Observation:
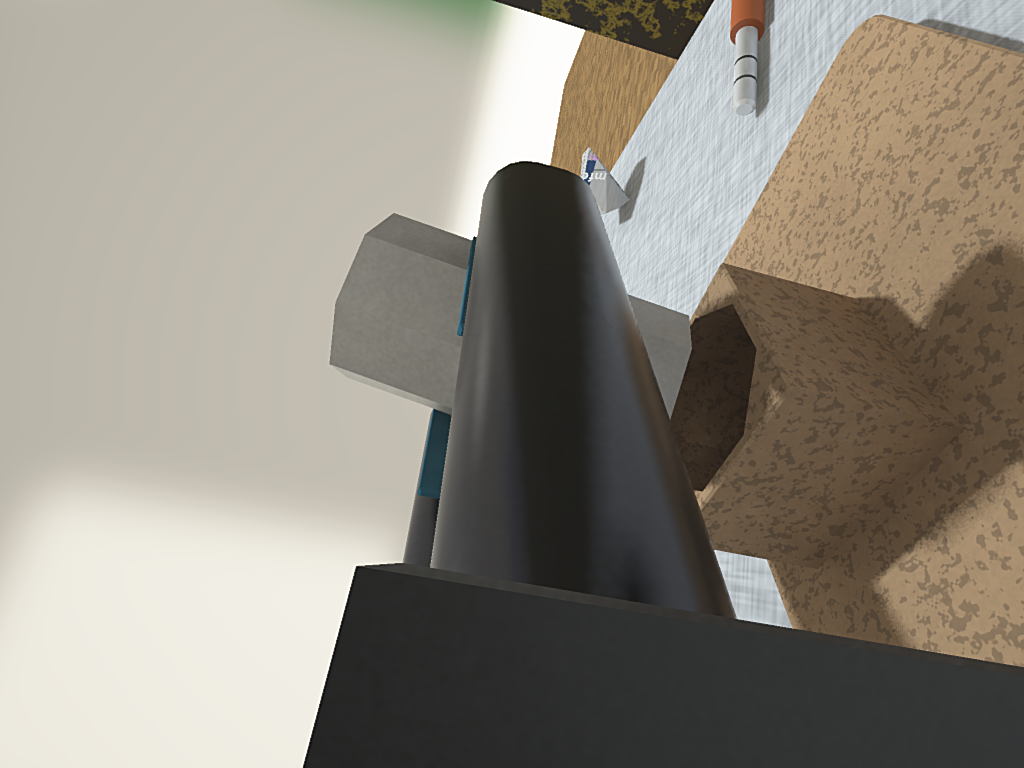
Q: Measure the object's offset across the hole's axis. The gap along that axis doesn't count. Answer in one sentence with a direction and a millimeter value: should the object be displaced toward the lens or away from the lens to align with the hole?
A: It should be displaced 4.9 mm toward the lens.
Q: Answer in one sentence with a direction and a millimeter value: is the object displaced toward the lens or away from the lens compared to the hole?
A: It is displaced 4.9 mm away from the lens.
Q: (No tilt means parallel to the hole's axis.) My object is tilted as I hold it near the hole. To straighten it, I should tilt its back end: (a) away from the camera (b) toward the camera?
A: b
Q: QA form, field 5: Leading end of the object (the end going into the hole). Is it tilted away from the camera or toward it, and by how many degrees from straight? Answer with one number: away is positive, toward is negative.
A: -10.7°
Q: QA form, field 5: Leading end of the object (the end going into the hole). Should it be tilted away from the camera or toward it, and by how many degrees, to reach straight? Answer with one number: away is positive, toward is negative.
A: 10.7°
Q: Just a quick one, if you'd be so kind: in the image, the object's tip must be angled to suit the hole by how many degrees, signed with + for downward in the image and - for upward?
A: -6.7°
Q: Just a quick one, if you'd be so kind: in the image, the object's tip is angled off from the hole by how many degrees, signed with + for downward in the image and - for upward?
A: +6.7°
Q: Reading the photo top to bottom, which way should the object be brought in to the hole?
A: Toward the top
